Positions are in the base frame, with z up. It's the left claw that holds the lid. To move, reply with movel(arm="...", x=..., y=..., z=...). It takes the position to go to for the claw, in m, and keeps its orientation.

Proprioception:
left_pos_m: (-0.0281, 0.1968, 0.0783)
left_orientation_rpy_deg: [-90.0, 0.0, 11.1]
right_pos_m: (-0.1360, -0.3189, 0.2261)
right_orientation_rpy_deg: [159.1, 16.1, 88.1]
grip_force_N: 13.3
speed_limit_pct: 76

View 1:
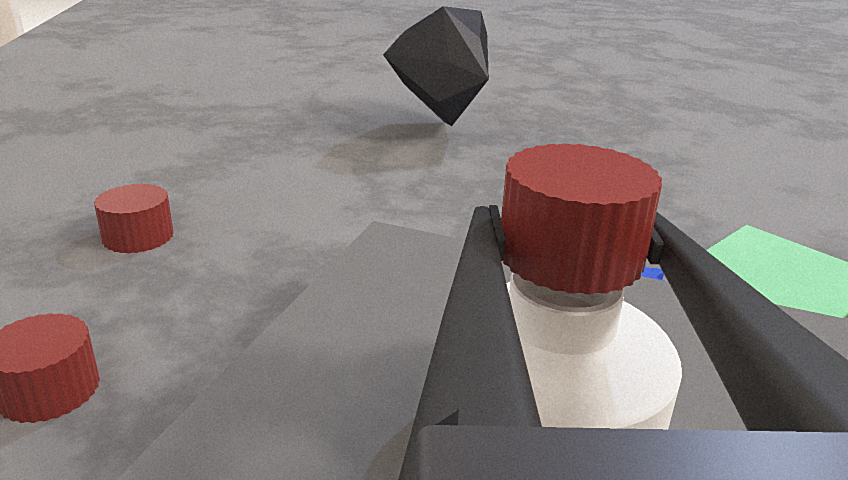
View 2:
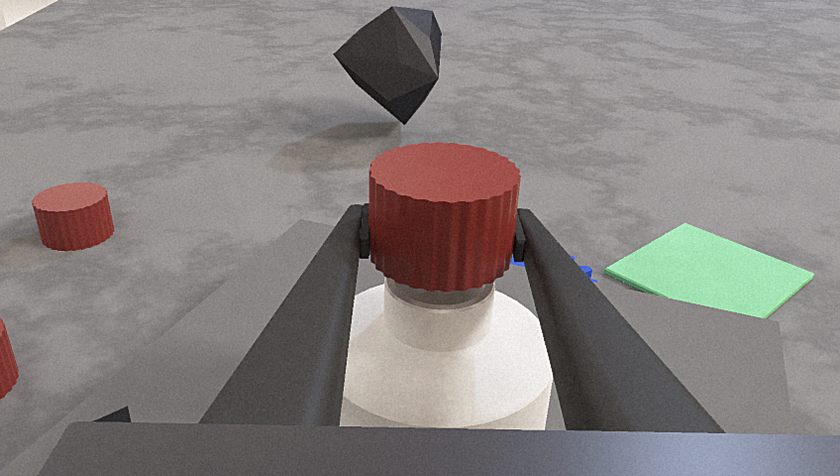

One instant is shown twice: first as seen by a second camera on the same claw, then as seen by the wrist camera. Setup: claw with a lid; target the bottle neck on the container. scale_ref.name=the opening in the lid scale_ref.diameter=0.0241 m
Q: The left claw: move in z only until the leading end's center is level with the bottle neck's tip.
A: movel(arm="left", x=-0.0281, y=0.1968, z=0.0722)

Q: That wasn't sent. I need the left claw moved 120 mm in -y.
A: movel(arm="left", x=-0.0281, y=0.0768, z=0.0783)
